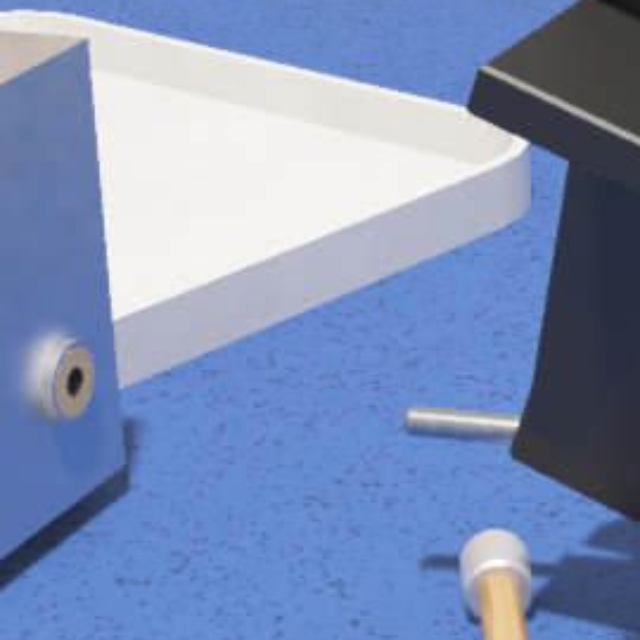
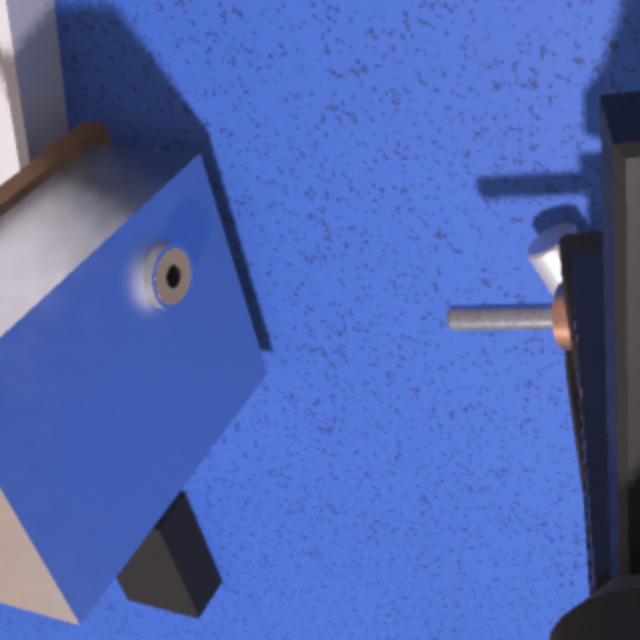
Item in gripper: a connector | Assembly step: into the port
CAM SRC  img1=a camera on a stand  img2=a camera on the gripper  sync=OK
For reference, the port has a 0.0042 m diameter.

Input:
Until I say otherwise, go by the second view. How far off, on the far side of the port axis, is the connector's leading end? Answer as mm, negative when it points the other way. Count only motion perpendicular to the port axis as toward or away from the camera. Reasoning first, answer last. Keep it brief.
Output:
The second view: tip at x=450, y=318, port at x=173, y=276
The first view: tip at x=407, y=420, port at x=74, y=382
Let g be the gap along the axis, d the offset away from the second view's camera, and s the offset downward in the second view
s ≈ 0.7 mm
In the second view it looks 41.1 mm out along the axis: 0.81 g + 0.58 d = 41.1
In the first view it looks -1.0 mm across the axis (down is positive): 0.97 d - 0.24 s = -1.0
Solving: g = 51.4 mm, d = -0.9 mm
Answer: -0.9
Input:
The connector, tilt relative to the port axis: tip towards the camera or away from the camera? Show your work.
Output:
If it were straight, the connector would be seen about 70° from end-on
It's seen about 66° from end-on
Its rear end leans 70 - 66 = 4° towards the camera, so its tip points away from the camera
Answer: away
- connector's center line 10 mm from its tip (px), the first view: x=480, y=427
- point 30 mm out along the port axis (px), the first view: x=266, y=408
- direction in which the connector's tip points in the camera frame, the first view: [-0.97, -0.06, 0.24]
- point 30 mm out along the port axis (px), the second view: x=329, y=297
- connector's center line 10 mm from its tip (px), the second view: x=511, y=317
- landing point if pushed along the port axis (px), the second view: x=169, y=280
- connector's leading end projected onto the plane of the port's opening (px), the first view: x=74, y=374
